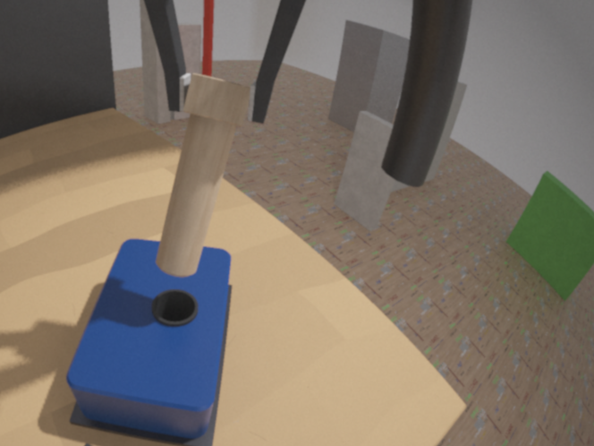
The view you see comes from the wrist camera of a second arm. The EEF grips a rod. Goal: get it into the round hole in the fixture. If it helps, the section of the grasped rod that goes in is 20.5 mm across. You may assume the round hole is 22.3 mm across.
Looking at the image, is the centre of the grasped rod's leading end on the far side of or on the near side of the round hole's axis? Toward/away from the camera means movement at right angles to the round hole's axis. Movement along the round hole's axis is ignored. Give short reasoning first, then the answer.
Tip at [175, 268], round hole at [174, 305]
Gap along the axis ≈ 25.9 mm
Pushed straight in, it lands at [174, 303]
Its miss has a component of 2.2 px to the far side
Scale that way ≈ 1.37 px/mm
Offset = 2.2 / 1.37 = 1.6 mm
So: Far side

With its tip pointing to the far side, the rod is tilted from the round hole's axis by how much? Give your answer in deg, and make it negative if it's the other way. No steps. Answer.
-17

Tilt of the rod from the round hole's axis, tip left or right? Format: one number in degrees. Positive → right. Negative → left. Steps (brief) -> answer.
Tip at [175, 268]
50 mm back along its center line: [200, 171]
If it were straight, that would be at [175, 179]
The difference has a component of 25.8 px right
At about 2.37 px/mm, that's 25.8 / 2.37 = 10.9 mm
Its top leans asin(10.9 / 50) = 13° that way, so its tip points left
So: -13

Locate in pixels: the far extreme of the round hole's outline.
[175, 291]

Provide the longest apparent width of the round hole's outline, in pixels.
41 px

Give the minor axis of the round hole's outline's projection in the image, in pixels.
30 px

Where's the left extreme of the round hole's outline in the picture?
[154, 305]

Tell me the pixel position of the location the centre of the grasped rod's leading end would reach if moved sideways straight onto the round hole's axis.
[175, 271]
